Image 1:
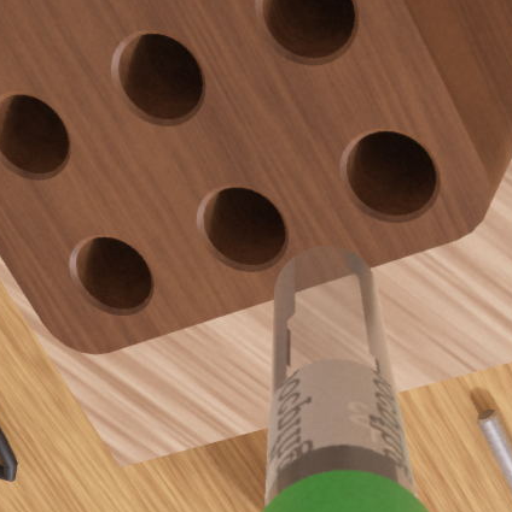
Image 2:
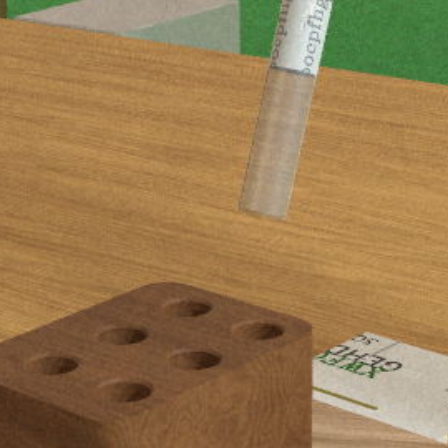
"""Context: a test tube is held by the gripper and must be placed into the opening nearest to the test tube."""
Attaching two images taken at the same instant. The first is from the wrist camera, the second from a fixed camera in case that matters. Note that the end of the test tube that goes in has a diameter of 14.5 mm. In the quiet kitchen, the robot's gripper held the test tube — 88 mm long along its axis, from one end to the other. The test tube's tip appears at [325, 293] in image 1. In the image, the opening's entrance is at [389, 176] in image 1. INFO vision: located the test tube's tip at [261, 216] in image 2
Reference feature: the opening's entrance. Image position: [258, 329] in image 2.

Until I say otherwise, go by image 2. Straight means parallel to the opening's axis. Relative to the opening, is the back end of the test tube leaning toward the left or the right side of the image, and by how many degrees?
Toward the right side, 12.4 degrees

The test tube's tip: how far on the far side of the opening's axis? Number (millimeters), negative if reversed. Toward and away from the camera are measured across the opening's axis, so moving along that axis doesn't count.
-0.6

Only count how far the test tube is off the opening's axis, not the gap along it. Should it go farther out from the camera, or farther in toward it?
Farther out from the camera, 0.6 mm.

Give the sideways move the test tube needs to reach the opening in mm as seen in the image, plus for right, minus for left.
-1.1 mm

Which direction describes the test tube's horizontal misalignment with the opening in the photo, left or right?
Right

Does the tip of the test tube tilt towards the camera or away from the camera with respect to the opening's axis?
towards

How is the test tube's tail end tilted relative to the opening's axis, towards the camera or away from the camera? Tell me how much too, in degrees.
away, 19.0°
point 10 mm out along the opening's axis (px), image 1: [372, 203]
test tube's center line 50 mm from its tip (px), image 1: [336, 445]
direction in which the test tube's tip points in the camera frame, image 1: [-0.01, -0.32, 0.95]
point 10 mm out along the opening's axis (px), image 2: [257, 298]
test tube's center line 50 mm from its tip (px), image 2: [297, 49]
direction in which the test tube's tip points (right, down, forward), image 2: [-0.21, 0.98, 0.03]
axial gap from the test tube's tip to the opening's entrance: 36.4 mm
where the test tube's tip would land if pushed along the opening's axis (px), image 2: [261, 330]
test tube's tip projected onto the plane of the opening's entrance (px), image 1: [394, 182]
